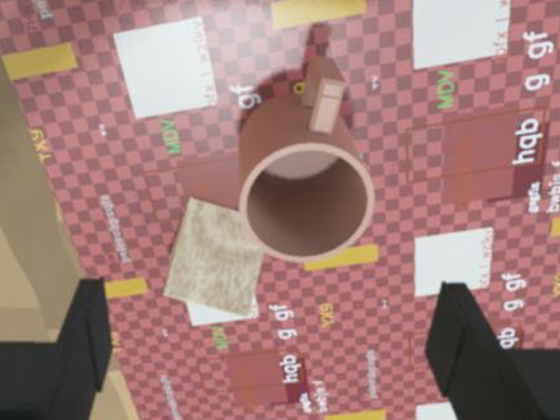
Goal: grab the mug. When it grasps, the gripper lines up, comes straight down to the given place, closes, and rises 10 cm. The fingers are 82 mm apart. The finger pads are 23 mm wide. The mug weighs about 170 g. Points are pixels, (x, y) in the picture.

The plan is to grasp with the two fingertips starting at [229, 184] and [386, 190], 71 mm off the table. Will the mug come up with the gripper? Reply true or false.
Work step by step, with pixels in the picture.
Way in: clear.
The fingers overlap it by 8 mm from their tips.
Width at the pads: 69 mm
Once gripped, the pads press on it head-on.
Weight: about 170 g
Center of mass: [300, 160], 2 mm horizontally from the middle of where it's gripped
The pads can hold that.
Answer: true
